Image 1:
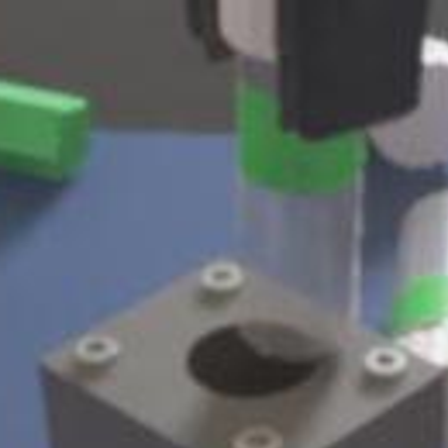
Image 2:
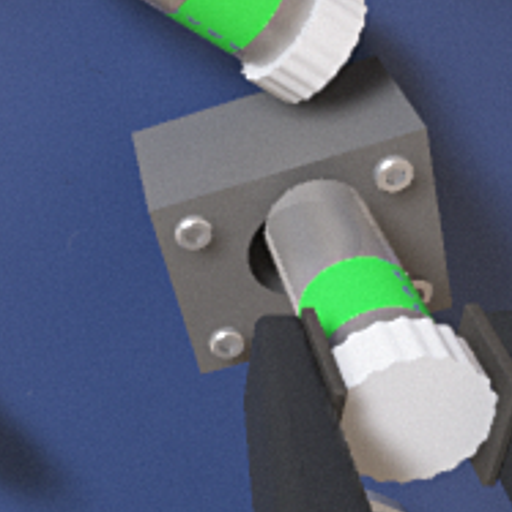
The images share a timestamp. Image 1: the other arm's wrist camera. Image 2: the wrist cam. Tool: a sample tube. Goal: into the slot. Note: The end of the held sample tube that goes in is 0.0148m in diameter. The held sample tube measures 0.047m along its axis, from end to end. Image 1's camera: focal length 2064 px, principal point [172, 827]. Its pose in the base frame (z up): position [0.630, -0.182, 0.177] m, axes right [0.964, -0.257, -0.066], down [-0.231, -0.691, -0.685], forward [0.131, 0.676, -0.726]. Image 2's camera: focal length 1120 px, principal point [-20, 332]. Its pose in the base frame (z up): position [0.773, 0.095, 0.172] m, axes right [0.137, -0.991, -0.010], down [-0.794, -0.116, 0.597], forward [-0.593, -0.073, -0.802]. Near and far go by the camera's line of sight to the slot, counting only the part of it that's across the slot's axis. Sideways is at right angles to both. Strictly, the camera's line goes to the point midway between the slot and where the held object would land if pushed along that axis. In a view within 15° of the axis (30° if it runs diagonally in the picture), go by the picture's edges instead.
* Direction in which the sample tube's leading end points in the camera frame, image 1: [0.03, 0.70, 0.72]
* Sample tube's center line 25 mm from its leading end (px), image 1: [300, 149]
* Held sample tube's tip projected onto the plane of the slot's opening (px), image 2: [311, 214]
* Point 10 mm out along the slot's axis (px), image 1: [249, 290]
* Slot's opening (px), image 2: [304, 250]
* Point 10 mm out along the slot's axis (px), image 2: [319, 286]

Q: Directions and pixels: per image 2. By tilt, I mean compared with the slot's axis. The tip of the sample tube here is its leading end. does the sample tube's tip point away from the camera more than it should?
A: yes

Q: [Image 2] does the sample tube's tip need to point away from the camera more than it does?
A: no
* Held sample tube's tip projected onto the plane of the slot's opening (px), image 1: [297, 344]

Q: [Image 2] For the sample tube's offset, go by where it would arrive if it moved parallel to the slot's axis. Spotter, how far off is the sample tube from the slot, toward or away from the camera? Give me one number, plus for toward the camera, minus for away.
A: +5.7 mm
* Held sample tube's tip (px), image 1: [297, 331]
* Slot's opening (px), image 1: [252, 358]
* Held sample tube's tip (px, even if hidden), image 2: [314, 220]
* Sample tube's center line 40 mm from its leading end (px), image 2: [393, 382]
